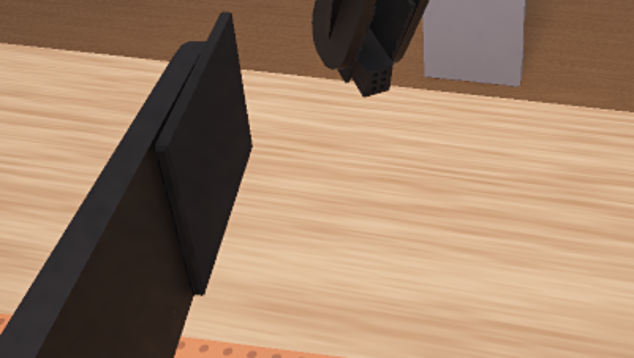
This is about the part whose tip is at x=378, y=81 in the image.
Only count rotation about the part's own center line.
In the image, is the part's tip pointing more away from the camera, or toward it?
Toward

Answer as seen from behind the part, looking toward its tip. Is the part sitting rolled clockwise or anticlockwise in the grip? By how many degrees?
13° clockwise
